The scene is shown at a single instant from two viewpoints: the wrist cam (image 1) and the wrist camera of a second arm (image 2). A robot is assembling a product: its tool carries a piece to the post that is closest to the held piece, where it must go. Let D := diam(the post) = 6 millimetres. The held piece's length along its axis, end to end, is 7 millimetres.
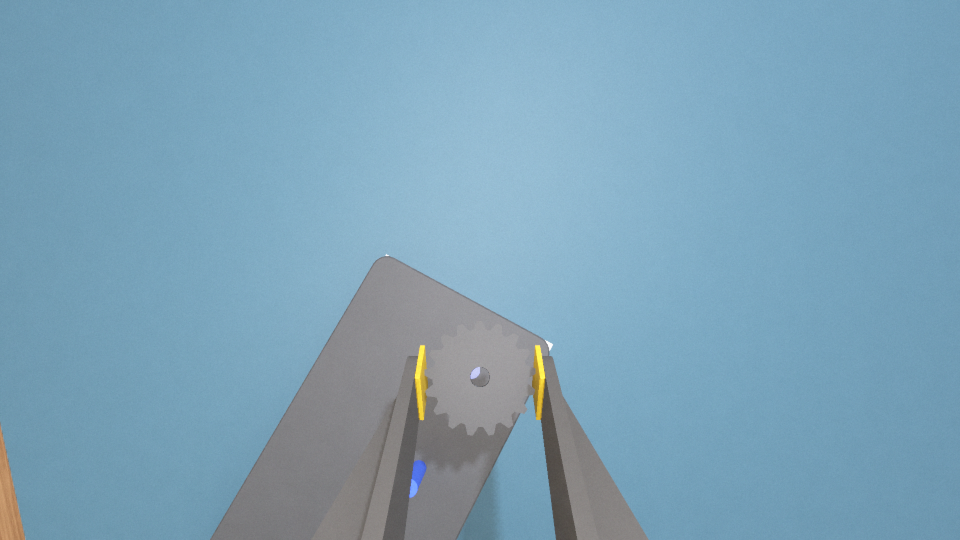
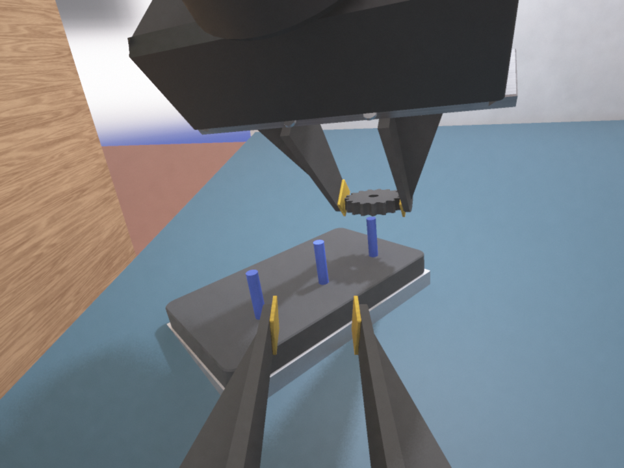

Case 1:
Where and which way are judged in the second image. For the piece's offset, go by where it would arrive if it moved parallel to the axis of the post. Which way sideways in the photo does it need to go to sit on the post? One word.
left
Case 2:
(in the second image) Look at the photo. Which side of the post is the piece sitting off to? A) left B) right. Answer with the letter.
B
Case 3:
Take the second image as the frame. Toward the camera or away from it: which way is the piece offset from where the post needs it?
Toward
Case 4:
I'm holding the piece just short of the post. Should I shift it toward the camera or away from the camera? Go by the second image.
I should shift it away from the camera.
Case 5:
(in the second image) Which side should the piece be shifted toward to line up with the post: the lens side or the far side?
the far side
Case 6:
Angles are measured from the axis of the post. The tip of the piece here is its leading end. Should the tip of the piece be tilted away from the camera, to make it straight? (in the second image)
Yes
